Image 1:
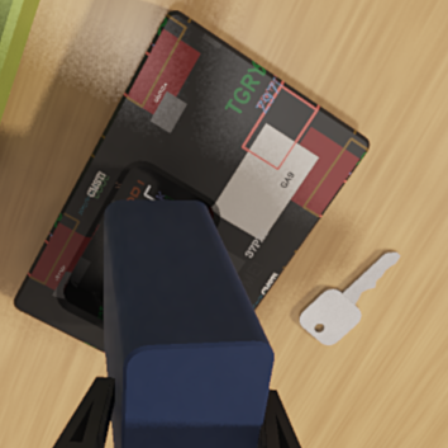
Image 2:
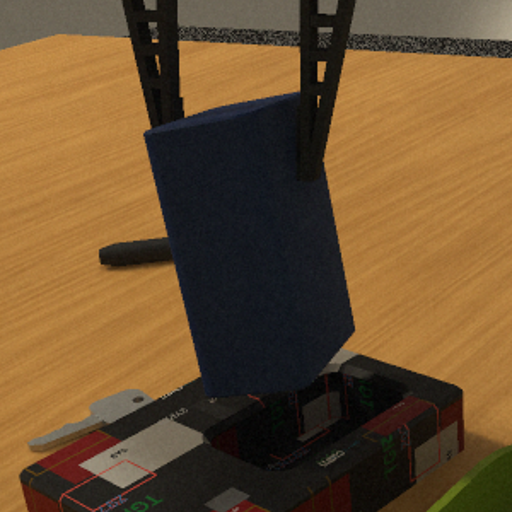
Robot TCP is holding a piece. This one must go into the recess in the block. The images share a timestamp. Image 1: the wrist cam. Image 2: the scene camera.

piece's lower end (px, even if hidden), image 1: (153, 280)
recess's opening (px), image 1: (136, 256)
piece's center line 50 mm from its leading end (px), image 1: (178, 387)
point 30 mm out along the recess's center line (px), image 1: (131, 294)
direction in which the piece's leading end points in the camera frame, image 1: [-0.17, -0.54, 0.83]
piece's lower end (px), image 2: (284, 362)
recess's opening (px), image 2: (308, 412)
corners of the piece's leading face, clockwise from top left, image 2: (203, 399), (266, 339), (356, 329), (306, 390)
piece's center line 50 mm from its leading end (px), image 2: (246, 182)
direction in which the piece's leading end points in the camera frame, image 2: [0.19, 0.93, 0.32]
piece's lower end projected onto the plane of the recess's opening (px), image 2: (289, 408)
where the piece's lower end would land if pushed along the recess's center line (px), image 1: (154, 263)
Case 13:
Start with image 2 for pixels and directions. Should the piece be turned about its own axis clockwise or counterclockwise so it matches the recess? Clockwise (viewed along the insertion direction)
clockwise
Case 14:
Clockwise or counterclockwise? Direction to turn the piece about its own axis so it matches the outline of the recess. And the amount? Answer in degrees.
clockwise, 27.7°
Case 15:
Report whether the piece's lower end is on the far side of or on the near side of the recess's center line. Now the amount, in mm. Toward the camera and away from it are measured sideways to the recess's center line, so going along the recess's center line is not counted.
far side, 3.6 mm
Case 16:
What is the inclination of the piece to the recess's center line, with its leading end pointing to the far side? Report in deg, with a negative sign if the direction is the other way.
-10.2
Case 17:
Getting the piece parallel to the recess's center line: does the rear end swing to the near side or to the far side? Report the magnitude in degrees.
near side, 10.2°
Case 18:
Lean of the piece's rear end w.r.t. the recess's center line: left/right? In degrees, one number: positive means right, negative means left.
-5.4
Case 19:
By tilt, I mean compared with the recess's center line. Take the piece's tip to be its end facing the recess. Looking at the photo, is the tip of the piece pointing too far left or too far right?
It's pointing too far right.
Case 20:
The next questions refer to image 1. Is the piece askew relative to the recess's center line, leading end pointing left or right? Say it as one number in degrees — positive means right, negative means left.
-8.9
